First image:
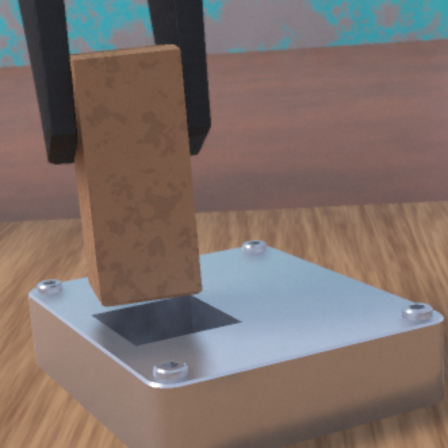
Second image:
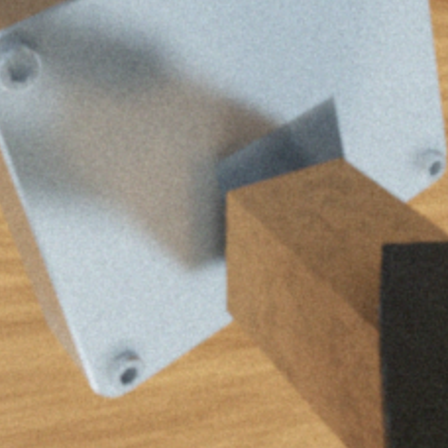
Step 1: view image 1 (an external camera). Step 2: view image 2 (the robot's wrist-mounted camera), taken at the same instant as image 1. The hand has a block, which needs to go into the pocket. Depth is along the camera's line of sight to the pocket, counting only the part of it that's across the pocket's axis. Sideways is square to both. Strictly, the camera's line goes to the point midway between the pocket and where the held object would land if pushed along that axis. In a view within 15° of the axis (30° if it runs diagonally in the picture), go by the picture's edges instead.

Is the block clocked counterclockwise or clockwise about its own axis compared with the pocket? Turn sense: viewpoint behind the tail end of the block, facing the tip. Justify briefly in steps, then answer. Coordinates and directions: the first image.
Across its tip, its midline runs from [99, 296] to [187, 284]
Matched to the pocket, that would run from [102, 299] to [184, 282]
So it's rolled about 14° clockwise
Answer: clockwise
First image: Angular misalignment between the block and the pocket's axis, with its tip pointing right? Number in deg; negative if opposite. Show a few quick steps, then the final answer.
Tip at [143, 290]
50 mm back along its center line: [120, 66]
If it were straight, that would be at [126, 67]
The difference has a component of 5.9 px left
At about 4.67 px/mm, that's 5.9 / 4.67 = 1.3 mm
Its tail end leans asin(1.3 / 50) = 1° that way, so its tip points right
Answer: 1
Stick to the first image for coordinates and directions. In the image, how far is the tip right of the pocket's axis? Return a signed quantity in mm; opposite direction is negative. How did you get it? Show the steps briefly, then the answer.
Tip at [143, 290], pocket at [164, 318]
Gap along the axis ≈ 5.4 mm
Pushed straight in, it lands at [145, 313]
Its miss has a component of 18.6 px left
Scale that way ≈ 4.43 px/mm
Offset = 18.6 / 4.43 = 4.2 mm
Answer: -4.2
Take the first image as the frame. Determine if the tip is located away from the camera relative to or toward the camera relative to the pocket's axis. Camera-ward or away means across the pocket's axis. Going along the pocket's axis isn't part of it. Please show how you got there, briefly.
The first image: tip at [143, 290], pocket at [164, 318]
The second image: tip at [281, 230], pocket at [288, 188]
Let g be the gap along the axis, d the offset away from the first image's camera, and s the offset to the right in the first image
s ≈ -4.2 mm
In the first image it looks 6.7 mm out along the axis: 0.95 g + 0.32 d = 6.7
In the second image it looks 2.8 mm out along the axis: 0.74 g - 0.56 d - 0.38 s = 2.8
Solving: g = 5.4 mm, d = 5.0 mm
Answer: away
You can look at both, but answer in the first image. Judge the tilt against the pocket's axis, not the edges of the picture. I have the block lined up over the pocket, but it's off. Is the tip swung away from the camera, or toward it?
Toward the camera.
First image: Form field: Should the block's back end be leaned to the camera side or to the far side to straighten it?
The back end should be leaned 3° to the camera side.
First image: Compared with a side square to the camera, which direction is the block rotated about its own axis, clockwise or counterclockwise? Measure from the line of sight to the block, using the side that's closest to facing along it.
counterclockwise
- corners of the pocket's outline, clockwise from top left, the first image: [90, 315], [189, 294], [242, 322], [135, 346]
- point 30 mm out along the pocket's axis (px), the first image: [154, 187]
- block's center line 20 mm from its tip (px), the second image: [356, 298]
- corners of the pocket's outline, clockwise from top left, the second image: [213, 166], [333, 94], [354, 209], [244, 282]
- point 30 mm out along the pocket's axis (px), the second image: [414, 278]
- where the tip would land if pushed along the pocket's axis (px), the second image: [262, 215]
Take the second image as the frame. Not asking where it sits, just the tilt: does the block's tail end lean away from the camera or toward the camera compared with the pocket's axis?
toward
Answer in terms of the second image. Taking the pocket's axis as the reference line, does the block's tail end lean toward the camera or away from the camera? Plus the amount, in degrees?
toward, 2 deg
